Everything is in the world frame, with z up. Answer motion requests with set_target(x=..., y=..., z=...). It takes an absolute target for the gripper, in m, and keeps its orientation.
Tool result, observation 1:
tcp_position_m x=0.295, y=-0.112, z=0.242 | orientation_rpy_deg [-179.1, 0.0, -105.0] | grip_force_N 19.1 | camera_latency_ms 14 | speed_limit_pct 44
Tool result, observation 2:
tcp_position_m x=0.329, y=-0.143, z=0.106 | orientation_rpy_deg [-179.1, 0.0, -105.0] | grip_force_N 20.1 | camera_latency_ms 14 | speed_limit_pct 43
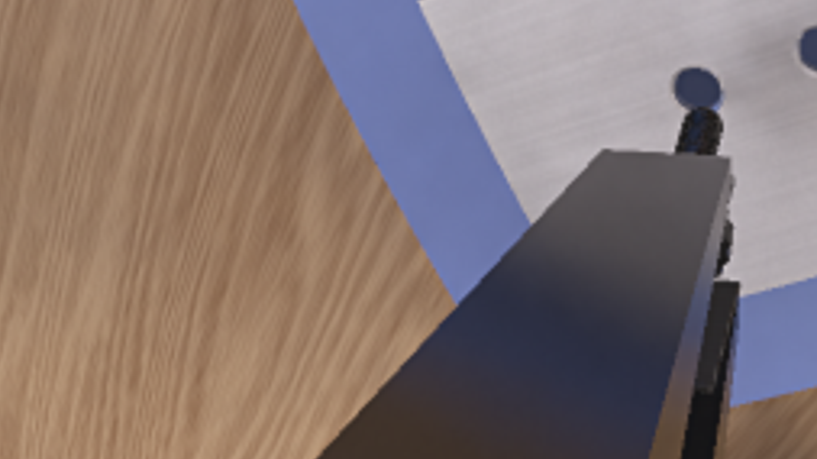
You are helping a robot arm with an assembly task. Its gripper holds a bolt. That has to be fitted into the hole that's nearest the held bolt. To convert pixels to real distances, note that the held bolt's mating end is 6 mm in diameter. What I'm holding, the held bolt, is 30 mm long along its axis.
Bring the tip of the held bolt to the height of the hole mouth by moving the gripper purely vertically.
set_target(x=0.329, y=-0.143, z=0.096)

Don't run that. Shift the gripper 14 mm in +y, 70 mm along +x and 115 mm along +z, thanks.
set_target(x=0.399, y=-0.129, z=0.221)
